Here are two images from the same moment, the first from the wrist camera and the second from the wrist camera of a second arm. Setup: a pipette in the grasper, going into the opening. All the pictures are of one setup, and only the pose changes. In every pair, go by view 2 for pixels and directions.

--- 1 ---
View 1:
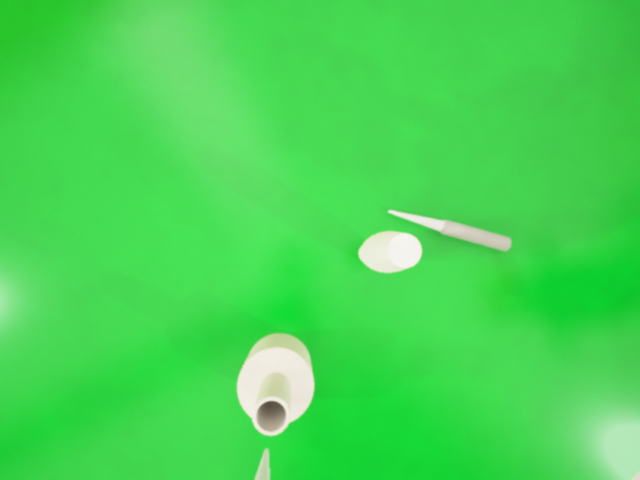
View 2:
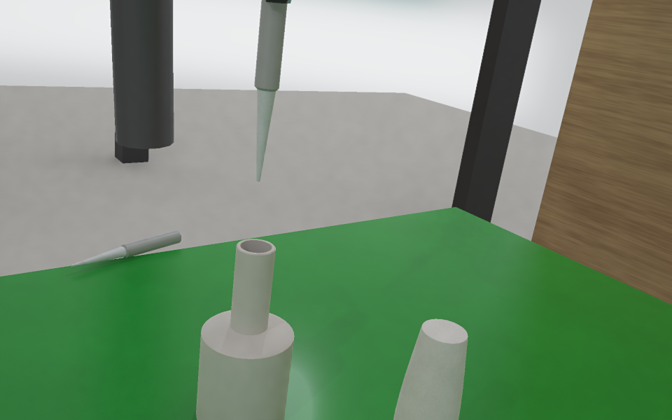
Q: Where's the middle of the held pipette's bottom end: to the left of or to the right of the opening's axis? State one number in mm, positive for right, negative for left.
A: -2
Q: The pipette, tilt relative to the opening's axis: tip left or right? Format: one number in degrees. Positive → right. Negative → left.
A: 0
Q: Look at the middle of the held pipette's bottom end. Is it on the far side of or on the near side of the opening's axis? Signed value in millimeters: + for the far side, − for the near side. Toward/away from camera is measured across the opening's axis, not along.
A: 0
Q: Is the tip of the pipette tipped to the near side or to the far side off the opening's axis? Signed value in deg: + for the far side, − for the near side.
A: 0

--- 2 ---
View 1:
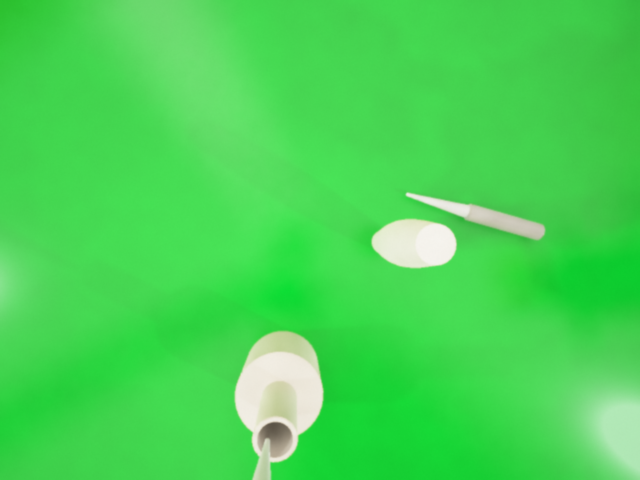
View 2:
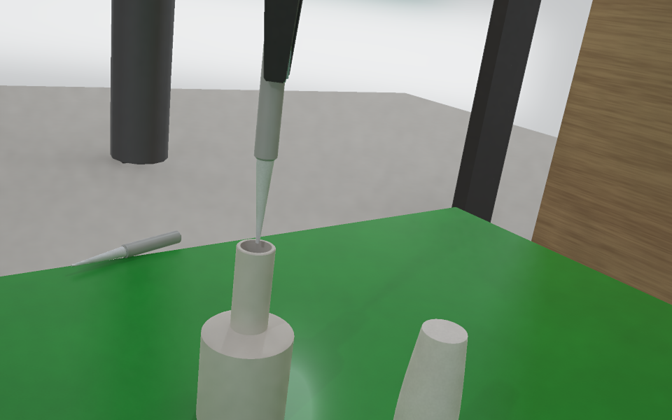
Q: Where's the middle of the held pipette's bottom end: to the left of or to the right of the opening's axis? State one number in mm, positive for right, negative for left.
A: 0
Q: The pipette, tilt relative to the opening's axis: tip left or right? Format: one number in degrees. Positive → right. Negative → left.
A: 0
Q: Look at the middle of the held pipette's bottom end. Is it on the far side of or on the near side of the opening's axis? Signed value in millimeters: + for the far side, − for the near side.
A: 3
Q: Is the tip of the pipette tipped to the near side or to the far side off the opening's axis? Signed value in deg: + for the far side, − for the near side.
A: 0

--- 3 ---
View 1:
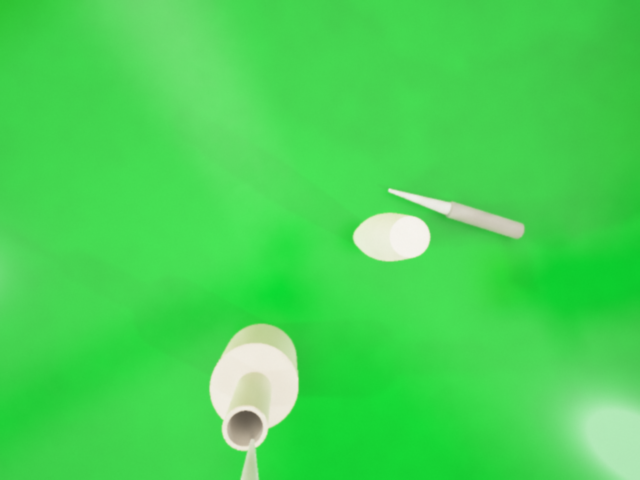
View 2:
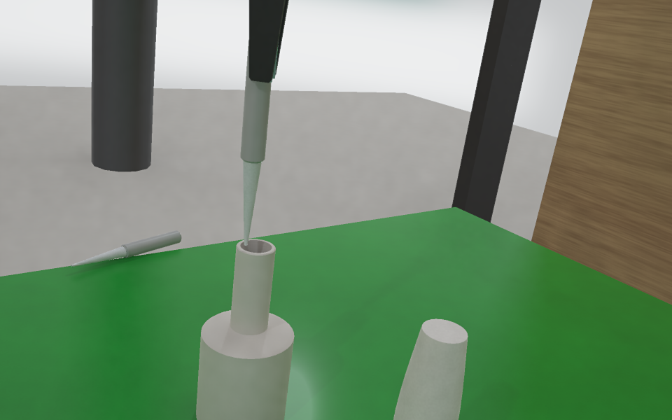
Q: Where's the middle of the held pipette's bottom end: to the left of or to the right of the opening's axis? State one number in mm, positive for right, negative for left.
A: -4
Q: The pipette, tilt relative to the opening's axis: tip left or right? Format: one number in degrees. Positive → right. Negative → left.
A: 0
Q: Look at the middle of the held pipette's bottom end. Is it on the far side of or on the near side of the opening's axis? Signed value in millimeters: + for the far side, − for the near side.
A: -2
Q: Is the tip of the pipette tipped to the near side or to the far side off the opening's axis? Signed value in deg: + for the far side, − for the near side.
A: 3

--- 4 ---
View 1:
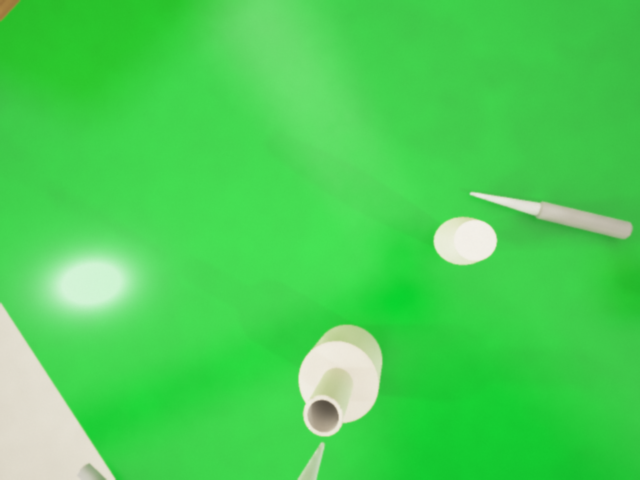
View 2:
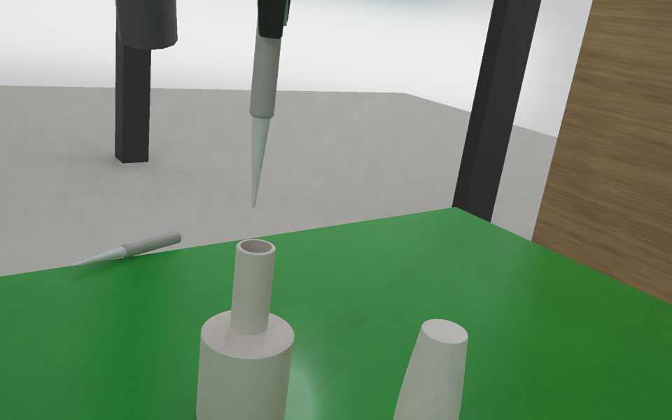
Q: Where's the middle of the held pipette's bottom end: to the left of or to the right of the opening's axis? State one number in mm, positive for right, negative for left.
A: -3
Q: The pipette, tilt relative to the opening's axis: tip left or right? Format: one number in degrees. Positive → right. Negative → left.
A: 0
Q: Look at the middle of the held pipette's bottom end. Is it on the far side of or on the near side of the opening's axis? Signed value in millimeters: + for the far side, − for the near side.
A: -3
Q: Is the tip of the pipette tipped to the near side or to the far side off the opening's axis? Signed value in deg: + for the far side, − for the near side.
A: -1

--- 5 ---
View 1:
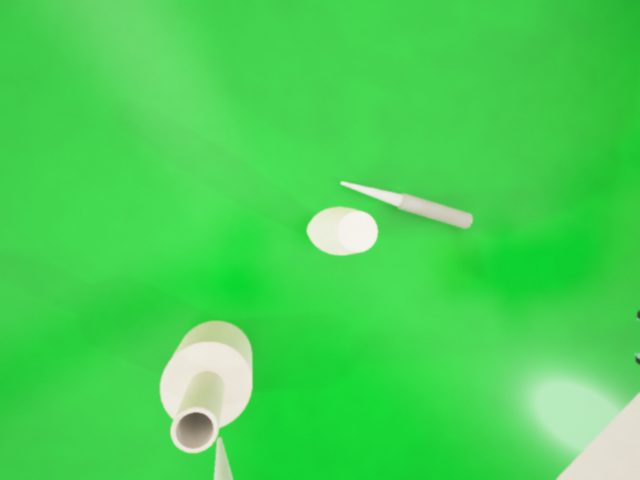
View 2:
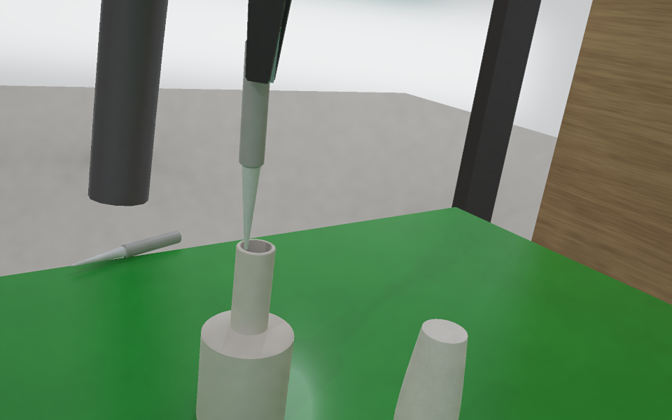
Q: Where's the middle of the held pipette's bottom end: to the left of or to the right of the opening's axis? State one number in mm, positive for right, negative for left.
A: -4
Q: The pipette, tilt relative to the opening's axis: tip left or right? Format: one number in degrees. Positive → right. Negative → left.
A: 1
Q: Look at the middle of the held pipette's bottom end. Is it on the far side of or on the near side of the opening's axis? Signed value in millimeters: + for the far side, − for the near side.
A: -8
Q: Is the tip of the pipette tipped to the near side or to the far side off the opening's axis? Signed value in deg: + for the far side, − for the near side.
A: 7

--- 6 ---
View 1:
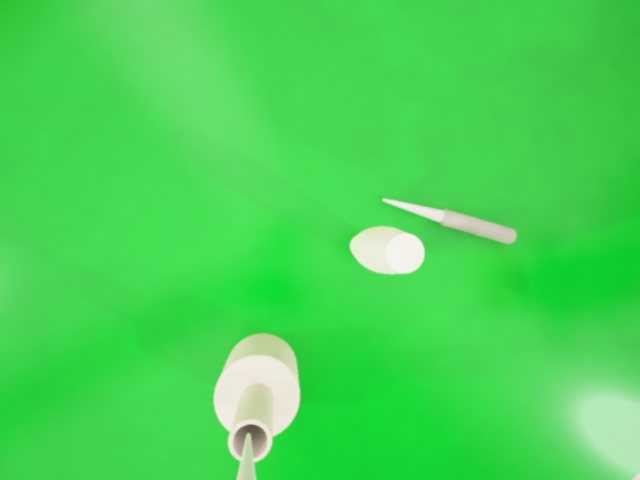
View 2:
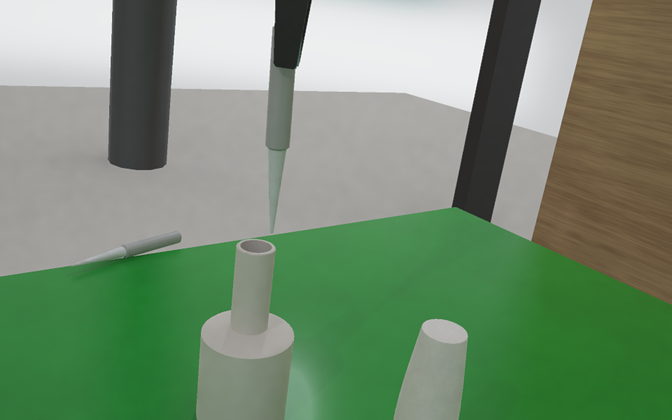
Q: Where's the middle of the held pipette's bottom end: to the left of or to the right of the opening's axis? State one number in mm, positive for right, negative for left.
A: 6
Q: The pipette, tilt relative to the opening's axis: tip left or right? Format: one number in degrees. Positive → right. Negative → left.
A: 2
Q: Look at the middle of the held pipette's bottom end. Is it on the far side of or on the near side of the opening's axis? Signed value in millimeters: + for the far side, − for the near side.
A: -1
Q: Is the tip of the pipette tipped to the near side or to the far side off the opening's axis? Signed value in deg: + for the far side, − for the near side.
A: 3
